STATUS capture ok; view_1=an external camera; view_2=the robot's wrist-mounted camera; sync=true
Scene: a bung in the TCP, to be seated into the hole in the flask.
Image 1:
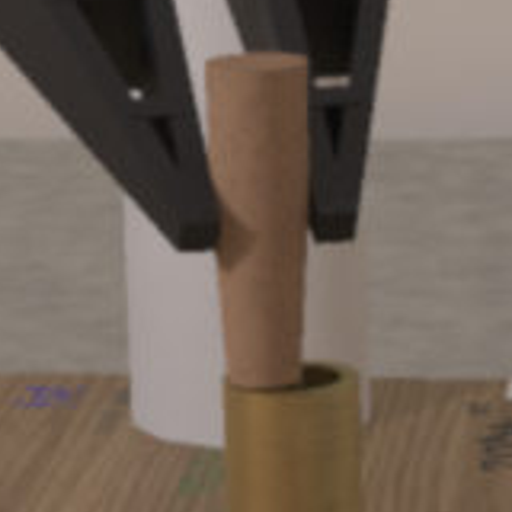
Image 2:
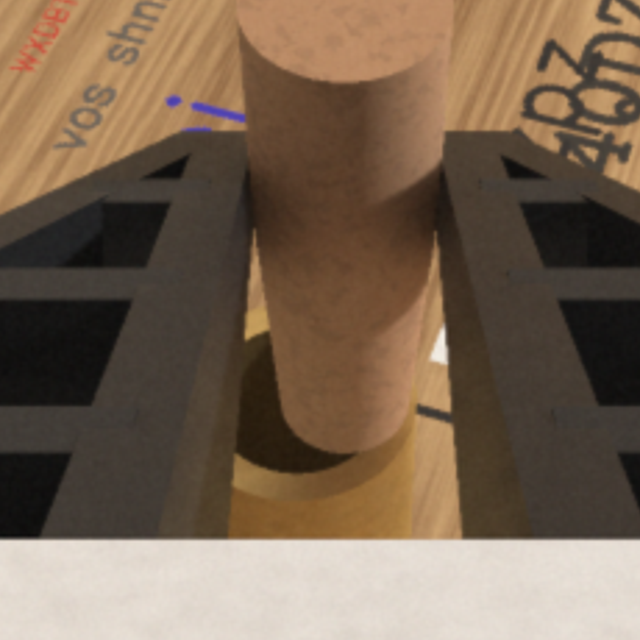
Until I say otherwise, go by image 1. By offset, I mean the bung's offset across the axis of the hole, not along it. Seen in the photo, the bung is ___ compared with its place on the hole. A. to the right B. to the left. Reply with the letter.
B
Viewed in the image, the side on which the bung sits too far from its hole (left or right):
Left
